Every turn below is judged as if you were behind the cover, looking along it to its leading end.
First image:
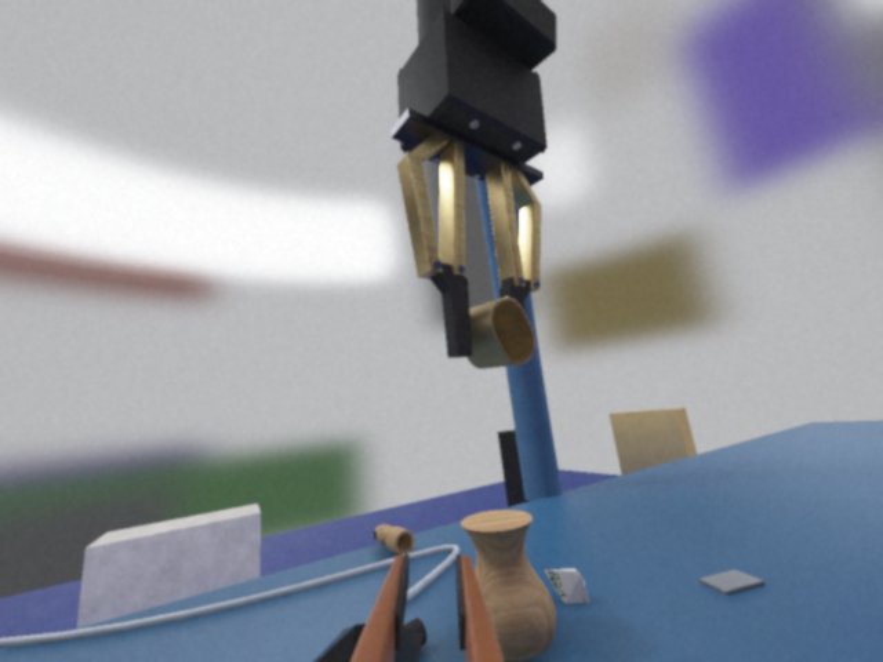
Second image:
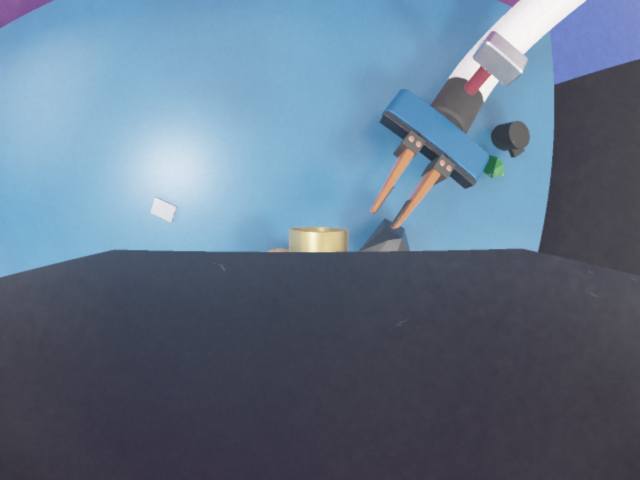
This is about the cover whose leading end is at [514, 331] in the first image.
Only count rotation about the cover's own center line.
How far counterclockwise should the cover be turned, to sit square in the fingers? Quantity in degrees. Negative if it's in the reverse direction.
+30.5
